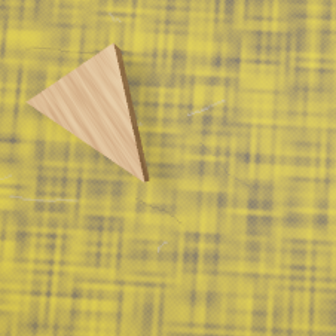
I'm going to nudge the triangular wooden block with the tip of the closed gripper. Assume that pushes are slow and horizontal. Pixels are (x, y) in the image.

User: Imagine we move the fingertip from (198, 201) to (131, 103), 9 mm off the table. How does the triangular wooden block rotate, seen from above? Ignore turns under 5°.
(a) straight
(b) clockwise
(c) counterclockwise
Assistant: a
